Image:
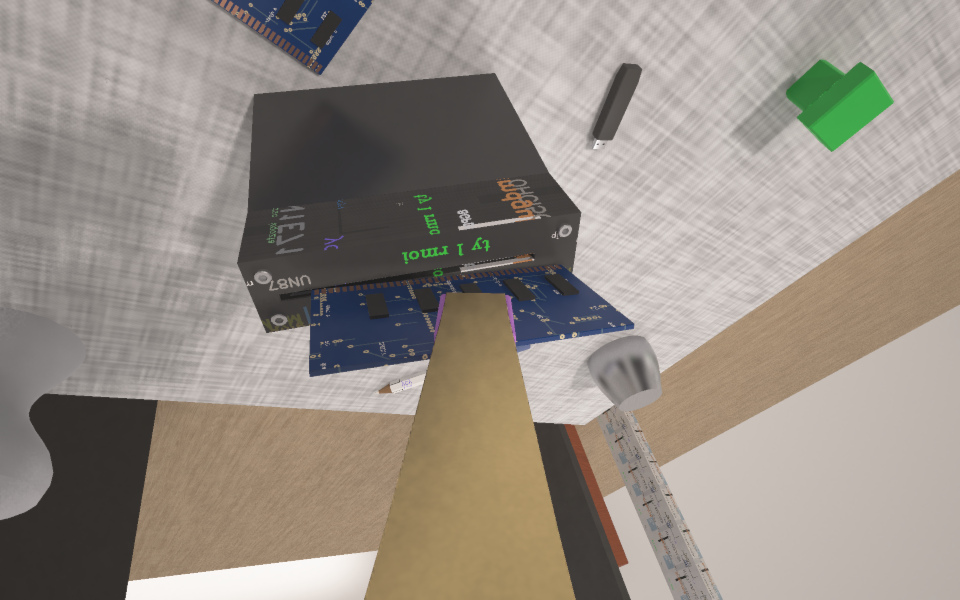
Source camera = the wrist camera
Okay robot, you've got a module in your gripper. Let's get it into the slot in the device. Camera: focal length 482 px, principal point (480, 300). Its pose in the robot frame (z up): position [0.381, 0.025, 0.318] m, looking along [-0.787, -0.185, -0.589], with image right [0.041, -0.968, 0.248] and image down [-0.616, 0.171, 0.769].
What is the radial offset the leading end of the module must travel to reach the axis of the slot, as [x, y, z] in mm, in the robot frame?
[0.3, 9.6, -0.1]
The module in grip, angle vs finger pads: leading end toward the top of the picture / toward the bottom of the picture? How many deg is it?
down, 1°
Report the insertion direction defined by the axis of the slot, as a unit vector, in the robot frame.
[-0.20, 0.00, -0.98]
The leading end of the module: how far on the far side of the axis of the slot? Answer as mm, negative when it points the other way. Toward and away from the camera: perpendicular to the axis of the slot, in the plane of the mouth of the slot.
2
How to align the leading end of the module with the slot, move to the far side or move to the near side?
near side
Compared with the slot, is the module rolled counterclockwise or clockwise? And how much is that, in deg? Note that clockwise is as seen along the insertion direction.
clockwise, 5°
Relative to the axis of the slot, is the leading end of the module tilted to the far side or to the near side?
far side
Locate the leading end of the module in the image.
(444, 278)
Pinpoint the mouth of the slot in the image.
(413, 276)
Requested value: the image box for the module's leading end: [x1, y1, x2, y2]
[317, 264, 555, 293]
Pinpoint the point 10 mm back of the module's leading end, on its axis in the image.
(452, 290)
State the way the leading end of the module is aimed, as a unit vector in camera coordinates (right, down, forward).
[-0.29, -0.41, 0.86]
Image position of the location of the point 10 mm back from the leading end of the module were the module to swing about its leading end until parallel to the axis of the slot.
(451, 297)
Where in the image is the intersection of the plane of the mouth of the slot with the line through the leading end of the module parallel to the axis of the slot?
(442, 272)
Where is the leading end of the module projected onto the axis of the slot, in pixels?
(414, 282)
